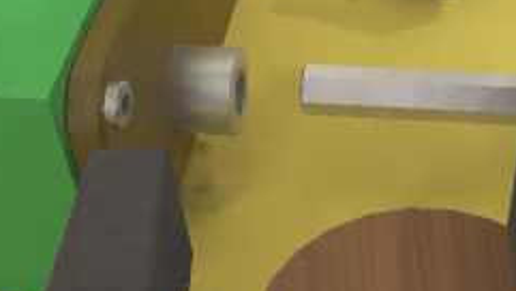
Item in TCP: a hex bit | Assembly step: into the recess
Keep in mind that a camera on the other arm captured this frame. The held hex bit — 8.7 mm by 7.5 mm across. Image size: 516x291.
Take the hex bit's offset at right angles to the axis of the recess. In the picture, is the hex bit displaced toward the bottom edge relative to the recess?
No

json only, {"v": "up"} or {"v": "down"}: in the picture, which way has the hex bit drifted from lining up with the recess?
{"v": "up"}
